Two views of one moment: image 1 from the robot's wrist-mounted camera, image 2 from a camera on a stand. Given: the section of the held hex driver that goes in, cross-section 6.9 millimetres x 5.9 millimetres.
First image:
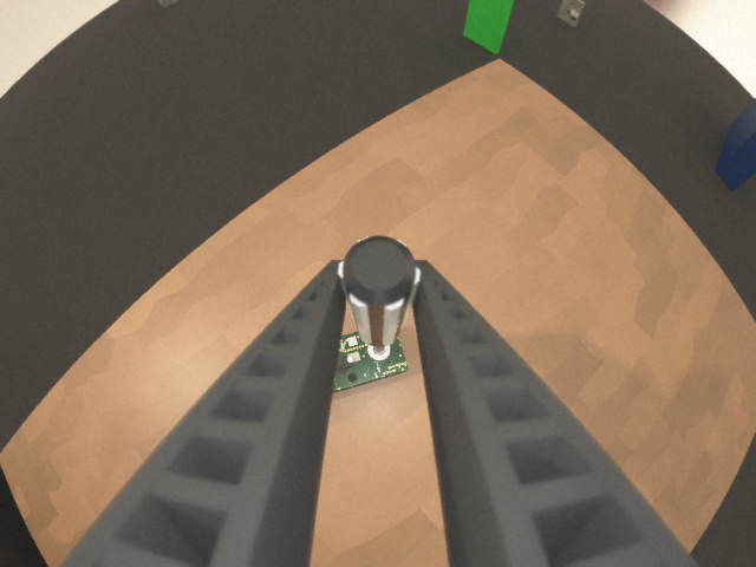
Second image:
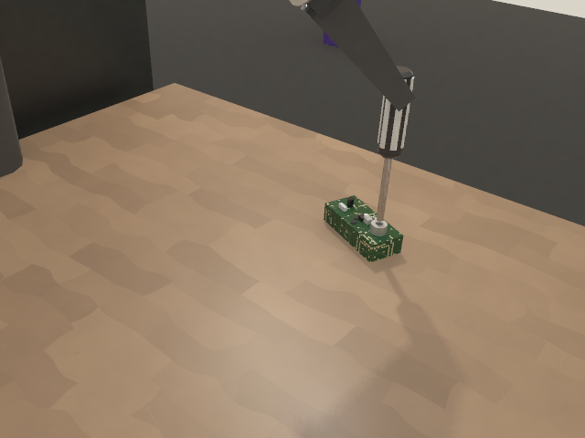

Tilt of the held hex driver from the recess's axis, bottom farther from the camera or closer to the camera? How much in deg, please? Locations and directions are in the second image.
0°
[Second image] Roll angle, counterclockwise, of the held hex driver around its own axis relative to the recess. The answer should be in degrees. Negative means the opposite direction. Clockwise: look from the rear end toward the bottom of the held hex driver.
0
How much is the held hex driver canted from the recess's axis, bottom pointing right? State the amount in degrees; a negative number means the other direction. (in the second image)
0
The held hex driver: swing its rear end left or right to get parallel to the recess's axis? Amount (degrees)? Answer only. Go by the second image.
0°
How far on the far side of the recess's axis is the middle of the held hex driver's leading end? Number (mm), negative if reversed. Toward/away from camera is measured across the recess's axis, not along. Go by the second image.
0
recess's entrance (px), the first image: (379, 349)
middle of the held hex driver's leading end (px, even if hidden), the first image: (379, 348)
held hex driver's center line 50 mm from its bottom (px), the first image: (379, 333)
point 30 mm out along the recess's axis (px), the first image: (379, 341)
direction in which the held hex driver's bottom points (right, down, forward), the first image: [0.00, 0.33, 0.95]
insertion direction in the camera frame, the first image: [0.00, 0.33, 0.95]
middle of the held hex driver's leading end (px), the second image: (379, 219)
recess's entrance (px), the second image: (379, 223)
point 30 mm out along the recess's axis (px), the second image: (383, 195)
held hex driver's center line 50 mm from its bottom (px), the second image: (386, 172)
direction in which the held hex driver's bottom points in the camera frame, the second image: [-0.04, 0.83, 0.55]
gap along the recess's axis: 4 mm
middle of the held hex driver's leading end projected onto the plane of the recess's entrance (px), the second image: (379, 223)
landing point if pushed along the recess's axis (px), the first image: (379, 349)
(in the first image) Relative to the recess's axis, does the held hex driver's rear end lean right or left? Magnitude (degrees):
0°
